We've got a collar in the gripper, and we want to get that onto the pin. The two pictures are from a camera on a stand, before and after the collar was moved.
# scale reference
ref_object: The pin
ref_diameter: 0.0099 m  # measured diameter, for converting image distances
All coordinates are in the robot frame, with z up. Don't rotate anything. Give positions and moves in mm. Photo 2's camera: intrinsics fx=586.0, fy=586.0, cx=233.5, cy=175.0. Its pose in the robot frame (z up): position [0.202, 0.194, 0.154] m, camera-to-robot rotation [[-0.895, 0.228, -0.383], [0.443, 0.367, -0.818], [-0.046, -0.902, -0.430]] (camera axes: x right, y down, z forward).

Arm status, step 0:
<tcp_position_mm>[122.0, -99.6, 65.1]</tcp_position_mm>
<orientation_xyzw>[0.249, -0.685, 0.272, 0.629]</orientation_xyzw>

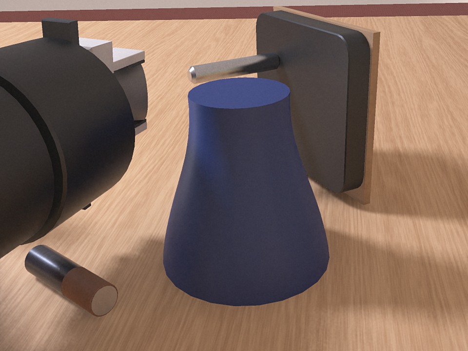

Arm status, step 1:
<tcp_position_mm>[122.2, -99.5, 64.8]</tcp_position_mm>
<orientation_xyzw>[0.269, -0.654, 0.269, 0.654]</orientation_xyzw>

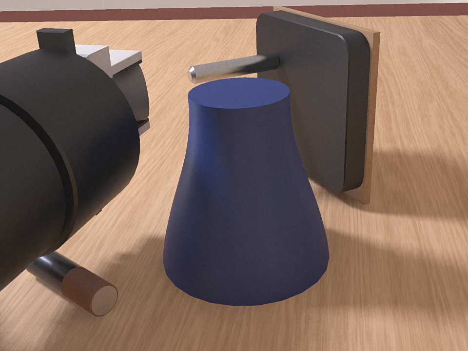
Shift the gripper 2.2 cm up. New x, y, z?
[122.2, -99.5, 86.8]
